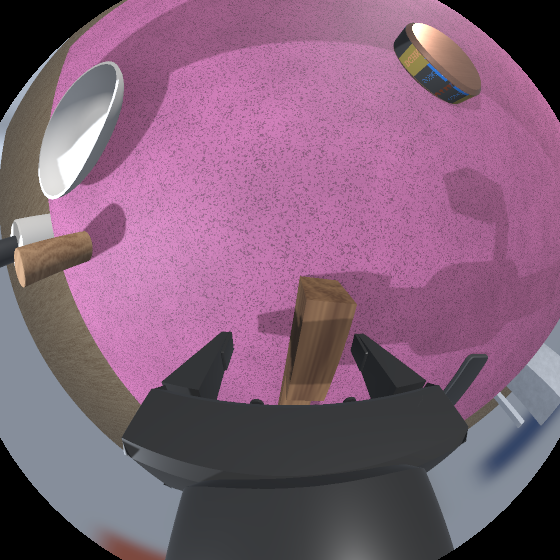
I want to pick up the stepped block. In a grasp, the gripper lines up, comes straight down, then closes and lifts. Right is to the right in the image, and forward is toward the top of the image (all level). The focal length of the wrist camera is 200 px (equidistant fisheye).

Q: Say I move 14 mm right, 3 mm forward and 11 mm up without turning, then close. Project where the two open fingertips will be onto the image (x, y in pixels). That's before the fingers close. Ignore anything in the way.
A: (251, 347) and (376, 346)

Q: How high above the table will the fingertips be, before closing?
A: 33 mm

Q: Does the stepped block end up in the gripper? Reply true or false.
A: true
